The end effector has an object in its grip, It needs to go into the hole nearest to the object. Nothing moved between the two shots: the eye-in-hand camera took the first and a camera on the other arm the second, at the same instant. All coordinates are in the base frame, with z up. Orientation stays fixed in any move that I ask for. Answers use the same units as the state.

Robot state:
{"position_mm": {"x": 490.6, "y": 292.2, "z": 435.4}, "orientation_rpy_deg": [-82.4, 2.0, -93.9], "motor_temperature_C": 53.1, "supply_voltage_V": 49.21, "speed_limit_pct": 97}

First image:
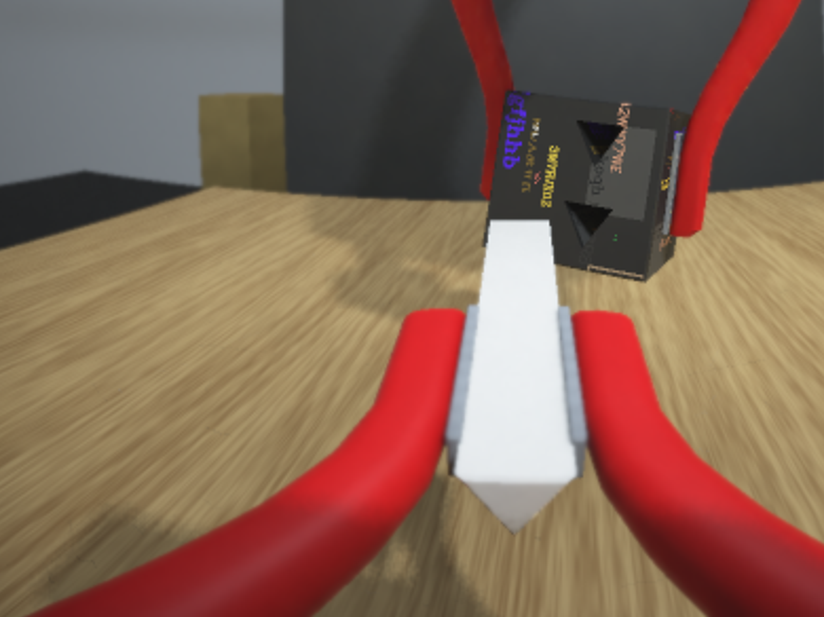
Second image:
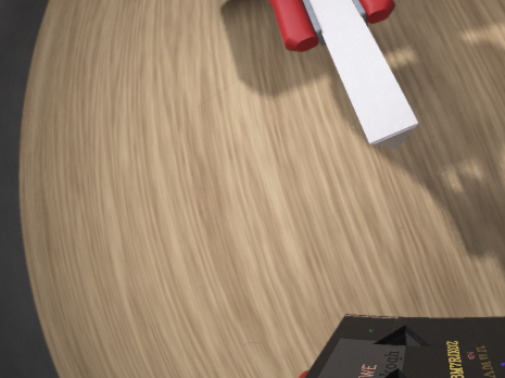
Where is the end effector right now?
{"x": 490.6, "y": 292.2, "z": 435.4}

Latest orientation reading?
[-82.4, 2.0, -93.9]

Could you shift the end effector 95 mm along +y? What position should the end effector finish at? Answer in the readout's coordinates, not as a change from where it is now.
{"x": 490.6, "y": 387.2, "z": 435.4}
